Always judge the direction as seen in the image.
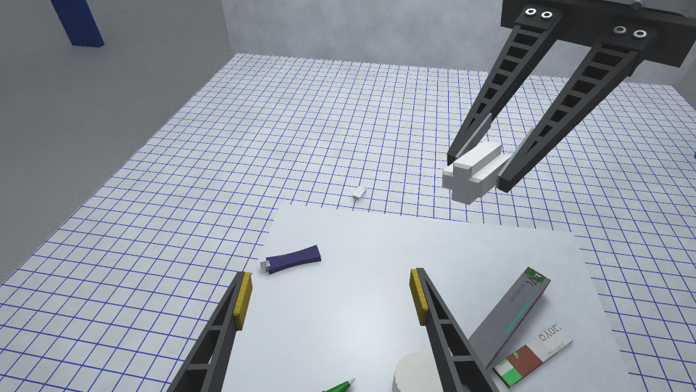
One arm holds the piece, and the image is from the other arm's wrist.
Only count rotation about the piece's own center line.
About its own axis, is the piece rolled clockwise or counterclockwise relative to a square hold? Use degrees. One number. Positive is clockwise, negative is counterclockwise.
-13

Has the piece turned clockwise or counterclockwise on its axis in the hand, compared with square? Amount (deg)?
counterclockwise, 13°
